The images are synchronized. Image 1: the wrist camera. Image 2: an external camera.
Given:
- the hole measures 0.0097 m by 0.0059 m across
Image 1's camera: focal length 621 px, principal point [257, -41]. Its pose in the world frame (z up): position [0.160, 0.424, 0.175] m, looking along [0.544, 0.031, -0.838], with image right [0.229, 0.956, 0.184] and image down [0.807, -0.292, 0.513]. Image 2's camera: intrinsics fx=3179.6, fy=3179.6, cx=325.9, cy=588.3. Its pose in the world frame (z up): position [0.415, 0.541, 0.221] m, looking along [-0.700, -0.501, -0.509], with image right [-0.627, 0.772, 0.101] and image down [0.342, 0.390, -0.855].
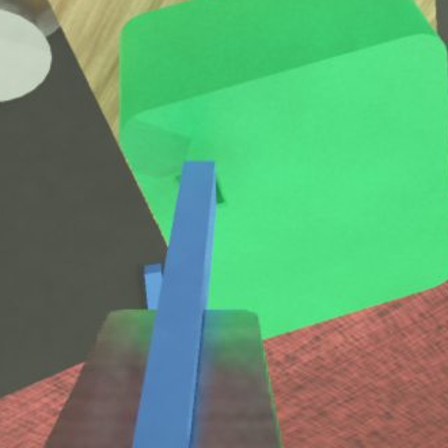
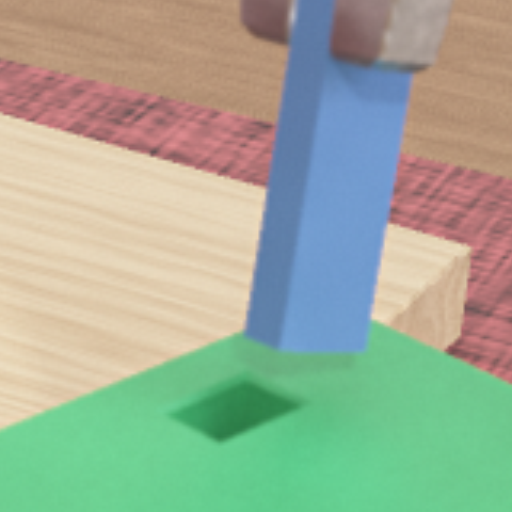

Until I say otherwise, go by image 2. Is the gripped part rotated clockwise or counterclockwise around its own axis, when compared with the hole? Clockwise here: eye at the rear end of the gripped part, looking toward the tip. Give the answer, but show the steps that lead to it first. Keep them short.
Across its tip, its midline runs from [261, 343] to [346, 345]
Matched to the hole, that would run from [269, 346] to [338, 342]
So it's rolled about 13° clockwise
So: clockwise

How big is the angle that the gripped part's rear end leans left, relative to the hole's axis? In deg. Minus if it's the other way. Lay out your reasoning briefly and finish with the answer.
Tip at [304, 344]
20 mm back along its center line: [346, 88]
If it were straight, that would be at [330, 104]
The difference has a component of 15.1 px right
At about 13.28 px/mm, that's 15.1 / 13.28 = 1.1 mm
Its rear end leans asin(1.1 / 20) = 3° that way, so its tip points left
So: -3

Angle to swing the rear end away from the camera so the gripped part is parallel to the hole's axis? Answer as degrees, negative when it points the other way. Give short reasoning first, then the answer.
If it were straight, the gripped part would be seen about 64° from end-on
It's seen about 80° from end-on
Its rear end leans 80 - 64 = 16° farther from the camera, so its tip points closer to the camera
So: -16

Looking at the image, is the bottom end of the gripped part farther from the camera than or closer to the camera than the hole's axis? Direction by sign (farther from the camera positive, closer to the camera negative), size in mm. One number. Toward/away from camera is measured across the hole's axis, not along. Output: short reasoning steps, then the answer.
Image 2: tip at [304, 344], hole at [234, 406]
Image 1: tip at [200, 184], hole at [200, 191]
Let g be the gap along the axis, d the offset away from image 2's camera, and s the offset to the right in image 2
s ≈ 4.9 mm
In image 2 it looks 5.3 mm out along the axis: 0.89 g + 0.46 d - 0.01 s = 5.3
In image 1 it looks -1.0 mm out along the axis: 0.79 g - 0.41 d - 0.46 s = -1.0
Solving: g = 3.8 mm, d = 4.3 mm
So: +4.3
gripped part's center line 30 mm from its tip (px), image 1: [175, 373]
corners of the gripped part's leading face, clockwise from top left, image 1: [183, 161], [215, 161], [216, 207], [185, 207]
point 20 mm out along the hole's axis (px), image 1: [216, 314]
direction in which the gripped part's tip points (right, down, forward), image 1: [0.00, -0.32, 0.95]
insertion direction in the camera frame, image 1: [-0.18, -0.51, 0.84]
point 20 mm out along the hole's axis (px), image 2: [257, 166]
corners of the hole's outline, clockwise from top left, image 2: [163, 410], [248, 374], [304, 402], [219, 439]
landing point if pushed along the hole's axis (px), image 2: [299, 387]
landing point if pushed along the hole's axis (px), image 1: [197, 165]

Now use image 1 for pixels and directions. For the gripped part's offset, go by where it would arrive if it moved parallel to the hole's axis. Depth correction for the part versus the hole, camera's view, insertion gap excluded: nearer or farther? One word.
farther

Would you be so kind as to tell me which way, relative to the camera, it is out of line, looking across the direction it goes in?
Toward the camera

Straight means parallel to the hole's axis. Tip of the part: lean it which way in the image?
Left
